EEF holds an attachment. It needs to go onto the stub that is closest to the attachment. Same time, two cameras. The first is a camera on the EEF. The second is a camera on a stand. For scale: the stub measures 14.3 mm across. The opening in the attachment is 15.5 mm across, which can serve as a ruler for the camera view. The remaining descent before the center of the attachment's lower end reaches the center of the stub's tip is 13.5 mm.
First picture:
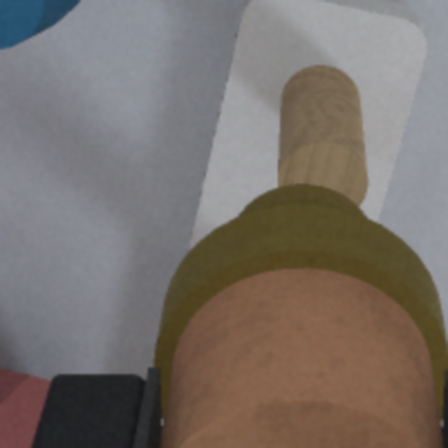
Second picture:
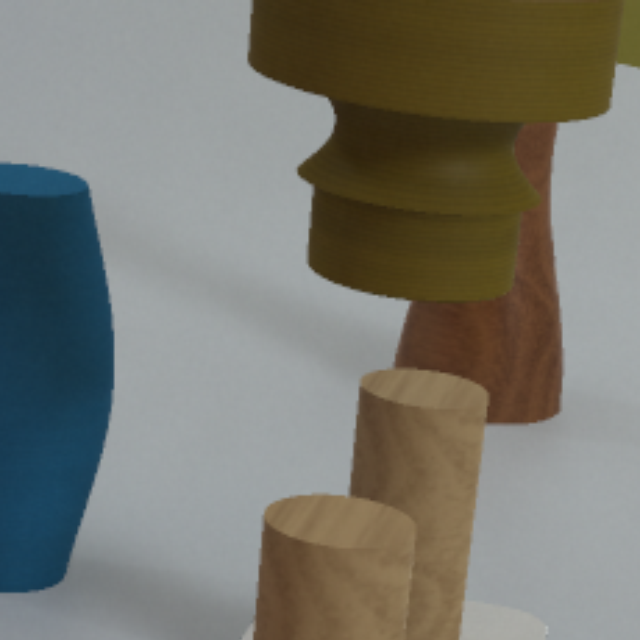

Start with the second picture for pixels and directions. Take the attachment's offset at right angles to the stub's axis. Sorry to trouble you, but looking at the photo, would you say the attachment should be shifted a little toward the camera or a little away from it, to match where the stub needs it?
away
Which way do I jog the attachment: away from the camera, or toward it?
away
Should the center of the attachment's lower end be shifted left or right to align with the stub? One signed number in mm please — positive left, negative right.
-3
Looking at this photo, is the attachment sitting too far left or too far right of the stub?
It's sitting too far left.
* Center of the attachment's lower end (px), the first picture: (302, 248)
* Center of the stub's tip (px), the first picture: (322, 183)
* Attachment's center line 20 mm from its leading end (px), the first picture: (302, 325)
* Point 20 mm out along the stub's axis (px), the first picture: (324, 249)
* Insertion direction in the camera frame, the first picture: [0.03, -0.39, 0.92]
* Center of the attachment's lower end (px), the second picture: (410, 274)
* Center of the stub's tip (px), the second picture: (424, 388)
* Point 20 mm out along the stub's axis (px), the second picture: (444, 209)
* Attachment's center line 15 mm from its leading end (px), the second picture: (425, 133)
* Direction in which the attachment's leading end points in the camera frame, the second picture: [-0.13, 0.90, 0.41]
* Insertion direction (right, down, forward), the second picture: [-0.13, 0.90, 0.41]
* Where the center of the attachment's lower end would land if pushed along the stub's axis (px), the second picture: (397, 395)
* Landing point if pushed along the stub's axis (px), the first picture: (302, 204)
